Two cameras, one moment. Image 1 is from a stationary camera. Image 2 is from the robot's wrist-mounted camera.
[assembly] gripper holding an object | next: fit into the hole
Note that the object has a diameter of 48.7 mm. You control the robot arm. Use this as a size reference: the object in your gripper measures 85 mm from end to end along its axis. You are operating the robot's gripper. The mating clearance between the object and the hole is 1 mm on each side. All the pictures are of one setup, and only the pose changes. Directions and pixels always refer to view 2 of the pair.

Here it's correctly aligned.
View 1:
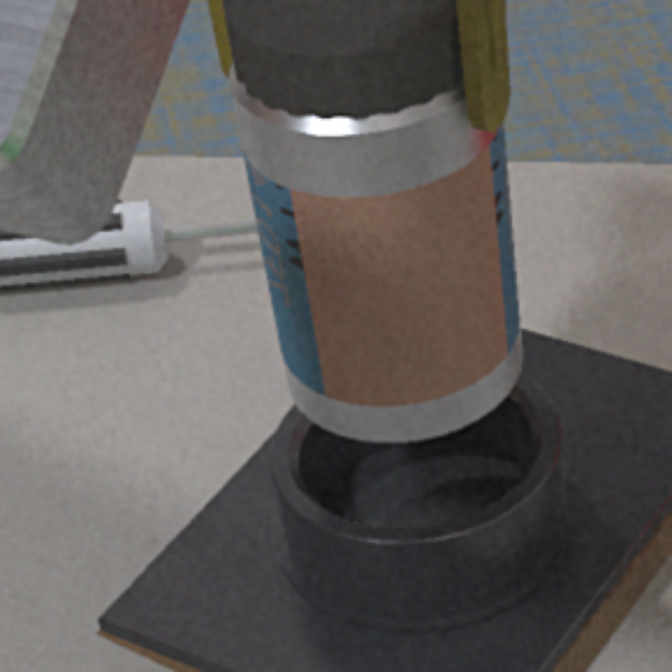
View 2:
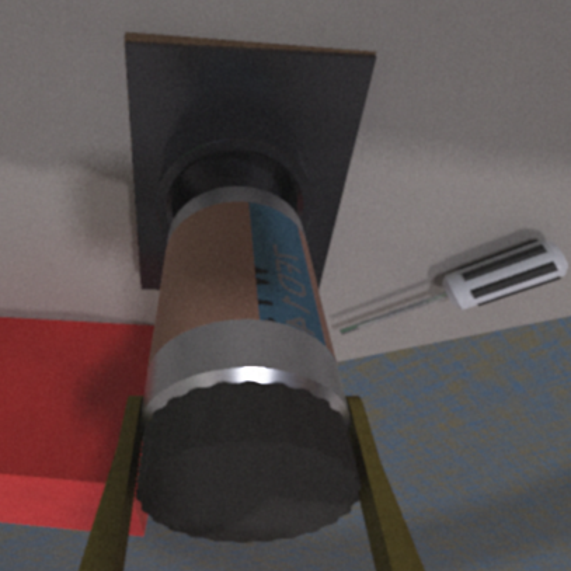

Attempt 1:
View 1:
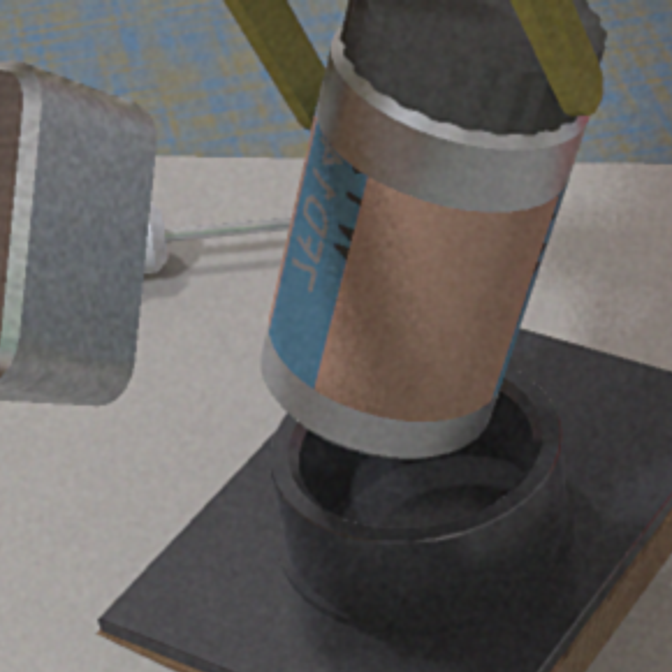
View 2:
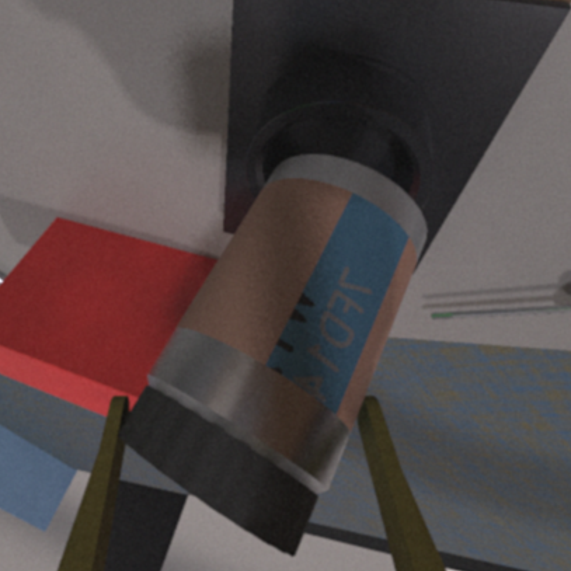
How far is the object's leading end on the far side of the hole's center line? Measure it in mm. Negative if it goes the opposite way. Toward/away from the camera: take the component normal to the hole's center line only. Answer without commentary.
-5.5
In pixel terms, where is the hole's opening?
(333, 180)
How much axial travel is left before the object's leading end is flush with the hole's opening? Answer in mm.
17.3 mm

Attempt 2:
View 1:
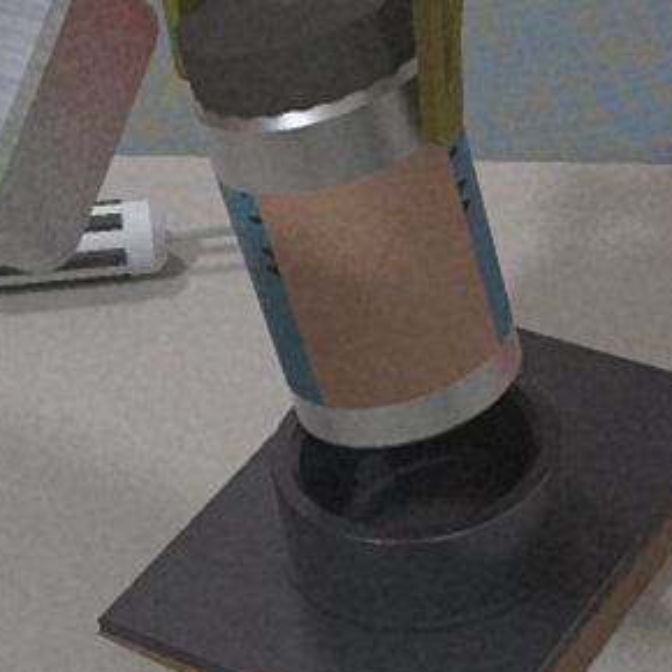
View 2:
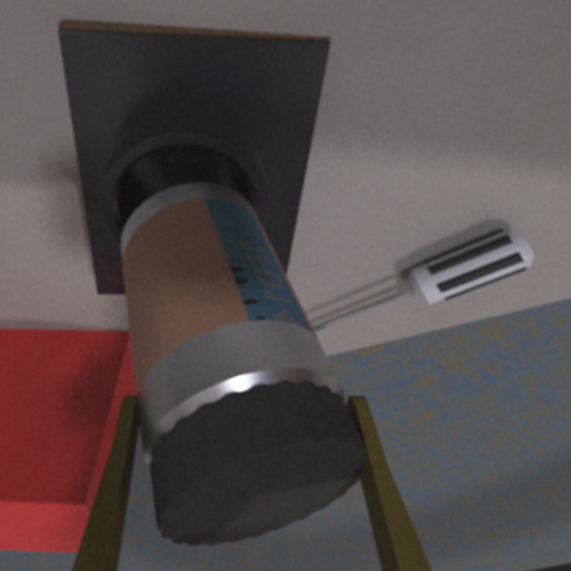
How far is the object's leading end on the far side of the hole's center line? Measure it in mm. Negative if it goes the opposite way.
3.5
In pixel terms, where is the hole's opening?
(185, 209)
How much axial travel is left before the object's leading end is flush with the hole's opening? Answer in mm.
11.6 mm

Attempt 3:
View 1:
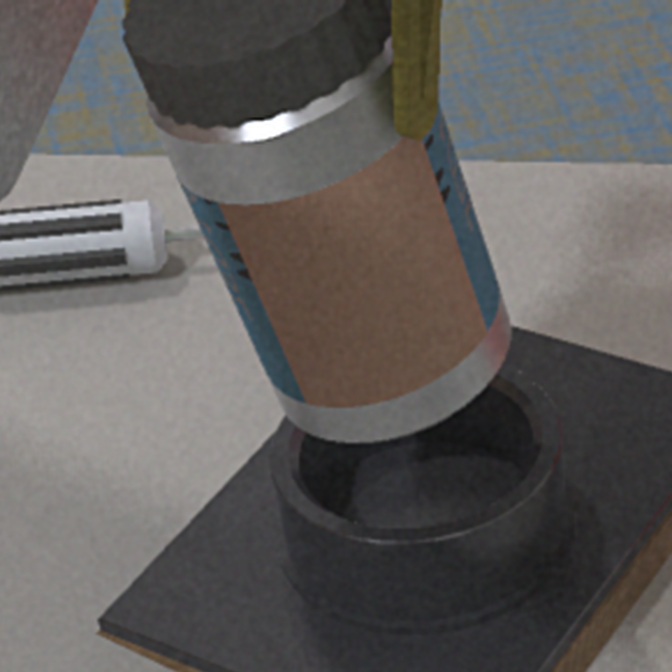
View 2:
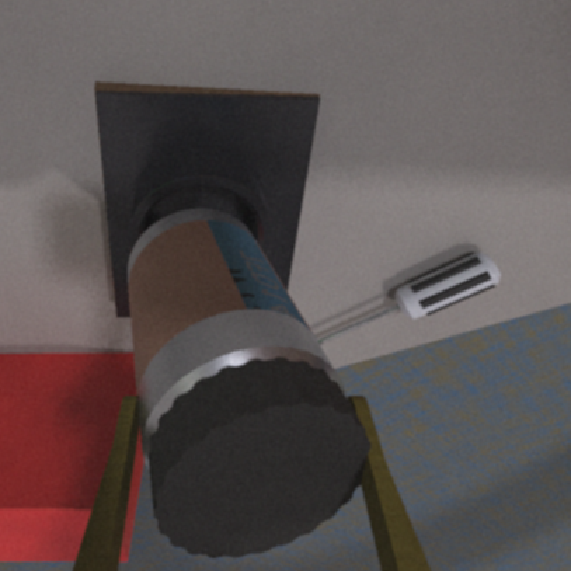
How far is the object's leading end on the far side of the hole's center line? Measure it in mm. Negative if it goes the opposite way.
-8.6
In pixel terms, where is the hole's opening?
(201, 239)
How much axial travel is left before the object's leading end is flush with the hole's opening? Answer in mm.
28.1 mm
